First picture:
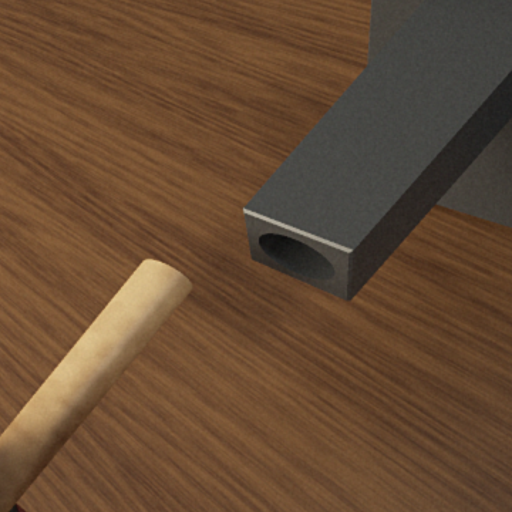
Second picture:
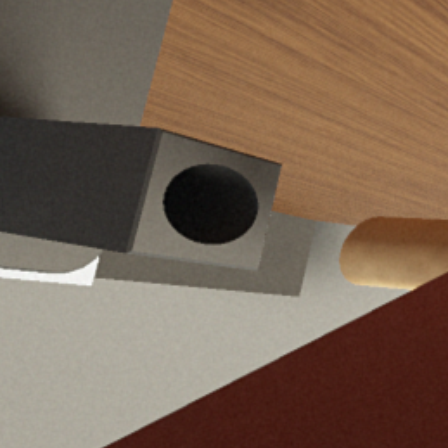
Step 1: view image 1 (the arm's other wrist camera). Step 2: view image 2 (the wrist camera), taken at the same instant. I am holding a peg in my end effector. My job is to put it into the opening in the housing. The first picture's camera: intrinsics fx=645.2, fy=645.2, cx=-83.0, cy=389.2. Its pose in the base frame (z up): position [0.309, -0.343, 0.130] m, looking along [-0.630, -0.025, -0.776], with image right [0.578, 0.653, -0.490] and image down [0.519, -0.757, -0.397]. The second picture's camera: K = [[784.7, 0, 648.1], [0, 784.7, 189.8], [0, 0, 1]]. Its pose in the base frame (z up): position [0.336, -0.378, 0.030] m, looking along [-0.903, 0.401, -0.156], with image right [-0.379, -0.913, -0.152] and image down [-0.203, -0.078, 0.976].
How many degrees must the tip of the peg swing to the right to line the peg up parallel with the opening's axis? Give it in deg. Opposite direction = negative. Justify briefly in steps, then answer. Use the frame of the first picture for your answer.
Tip at (167, 275)
30 mm back along its center line: (60, 405)
If it were straight, that would be at (56, 402)
The difference has a component of 4.3 px to the right
At about 5.59 px/mm, that's 4.3 / 5.59 = 0.8 mm
Its rear end leans asin(0.8 / 30) = 2° that way, so its tip points to the left
Final answer: 2
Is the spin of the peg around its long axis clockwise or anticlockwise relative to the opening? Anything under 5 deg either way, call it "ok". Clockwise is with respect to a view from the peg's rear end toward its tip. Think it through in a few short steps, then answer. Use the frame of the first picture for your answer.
Across its tip, its midline runs from (152, 259) to (181, 290)
Matched to the opening, that would run from (161, 263) to (172, 286)
So it's rolled about 30° anticlockwise
Final answer: Anticlockwise
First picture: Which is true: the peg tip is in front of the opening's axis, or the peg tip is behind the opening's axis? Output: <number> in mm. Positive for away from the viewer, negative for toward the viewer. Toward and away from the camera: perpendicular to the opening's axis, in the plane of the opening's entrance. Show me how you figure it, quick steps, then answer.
The first picture: tip at (167, 275), opening at (295, 256)
The second picture: tip at (372, 250), opening at (213, 204)
Let g be the gap along the axis, d the offset away from the first picture's camera, and s the offset to the right in the first picture
s ≈ -14.2 mm
In the first picture it looks 13.7 mm out along the axis: 0.9 g + 0.44 d + 0.03 s = 13.7
In the second picture it looks 3.5 mm across the axis (down is positive): -0.87 d - 0.5 s = 3.5
Solving: g = 13.7 mm, d = 4.1 mm
Final answer: 4.1
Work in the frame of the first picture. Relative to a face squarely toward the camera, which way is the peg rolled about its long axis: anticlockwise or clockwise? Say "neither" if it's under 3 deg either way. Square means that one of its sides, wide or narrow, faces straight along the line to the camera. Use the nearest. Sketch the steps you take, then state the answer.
Across its tip, its midline runs from (152, 259) to (181, 290)
Square to the camera, that would run from (146, 261) to (187, 289)
So it's rolled about 32° clockwise
Final answer: Clockwise
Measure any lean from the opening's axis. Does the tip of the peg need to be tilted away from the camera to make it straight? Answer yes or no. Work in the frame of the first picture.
yes
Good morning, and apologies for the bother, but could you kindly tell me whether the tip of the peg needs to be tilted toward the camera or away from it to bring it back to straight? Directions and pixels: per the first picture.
Away
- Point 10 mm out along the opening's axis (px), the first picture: (255, 302)
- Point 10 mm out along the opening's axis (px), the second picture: (270, 211)
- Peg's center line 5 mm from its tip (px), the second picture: (401, 252)
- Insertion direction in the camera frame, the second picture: [-0.91, -0.08, 0.40]
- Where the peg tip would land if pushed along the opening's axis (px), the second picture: (298, 240)
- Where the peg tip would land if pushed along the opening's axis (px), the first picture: (217, 217)
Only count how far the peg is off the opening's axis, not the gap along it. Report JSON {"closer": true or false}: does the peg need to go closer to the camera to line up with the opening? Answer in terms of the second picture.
{"closer": true}
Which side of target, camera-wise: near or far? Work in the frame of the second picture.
Far.
